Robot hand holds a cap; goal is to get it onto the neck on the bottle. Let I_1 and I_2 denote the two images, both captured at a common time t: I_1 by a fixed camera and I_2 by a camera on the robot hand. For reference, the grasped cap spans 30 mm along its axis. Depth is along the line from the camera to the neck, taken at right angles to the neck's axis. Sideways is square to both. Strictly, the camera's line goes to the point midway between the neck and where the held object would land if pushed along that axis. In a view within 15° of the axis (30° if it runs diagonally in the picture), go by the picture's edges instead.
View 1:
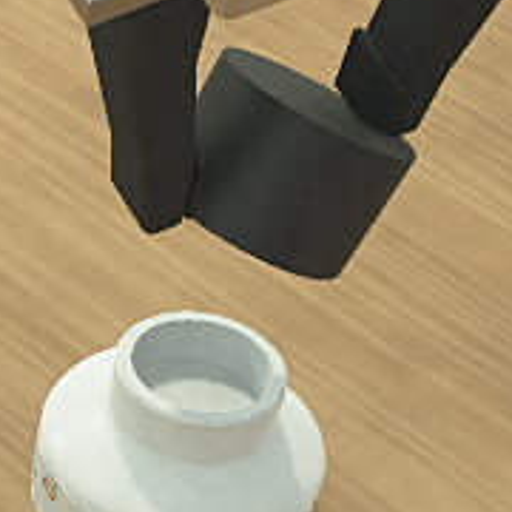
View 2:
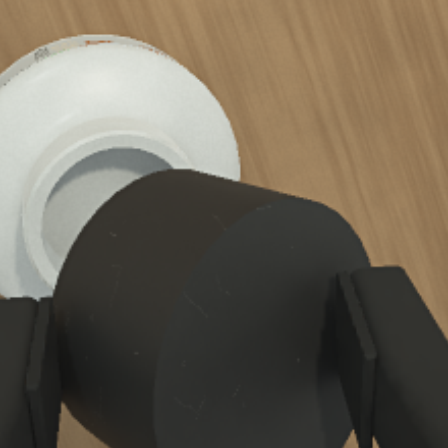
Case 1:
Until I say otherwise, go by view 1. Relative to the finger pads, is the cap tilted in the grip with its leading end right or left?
Left
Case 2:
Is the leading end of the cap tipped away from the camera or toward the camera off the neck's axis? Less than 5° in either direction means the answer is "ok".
Toward
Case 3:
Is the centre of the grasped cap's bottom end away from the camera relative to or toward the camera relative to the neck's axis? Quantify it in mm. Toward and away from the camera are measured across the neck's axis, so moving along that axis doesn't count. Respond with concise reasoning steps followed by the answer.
View 1: leading end at [246, 222], neck at [201, 364]
View 2: leading end at [164, 301], neck at [118, 221]
Let g be the gap along the axis, d the offset away from view 1's camera, and s the offset to the right in view 1
s ≈ 1.5 mm
In view 1 it looks 33.8 mm out along the axis: 0.78 g + 0.63 d = 33.8
In view 2 it looks 2.3 mm across the axis (right is positive): 0.84 d + 0.54 s = 2.3
Solving: g = 41.9 mm, d = 1.8 mm
Final answer: Away, 1.8 mm
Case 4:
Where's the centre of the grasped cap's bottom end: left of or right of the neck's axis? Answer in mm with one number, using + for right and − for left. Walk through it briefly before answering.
Leading end at [246, 222], neck at [201, 364]
Gap along the axis ≈ 42.0 mm
Pushed straight on, it lands at [208, 361]
Its miss has a component of 6.1 px right
Scale that way ≈ 4.02 px/mm
Offset = 6.1 / 4.02 = 1.5 mm
Final answer: +1.5
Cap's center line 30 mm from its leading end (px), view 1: [319, 103]
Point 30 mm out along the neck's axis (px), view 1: [227, 267]
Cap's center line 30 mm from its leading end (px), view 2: [278, 355]
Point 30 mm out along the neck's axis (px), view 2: [140, 277]
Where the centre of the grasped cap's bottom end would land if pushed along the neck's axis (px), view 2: [128, 218]
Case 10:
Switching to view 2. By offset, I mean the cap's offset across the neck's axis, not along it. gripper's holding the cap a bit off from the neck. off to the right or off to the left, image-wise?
to the right
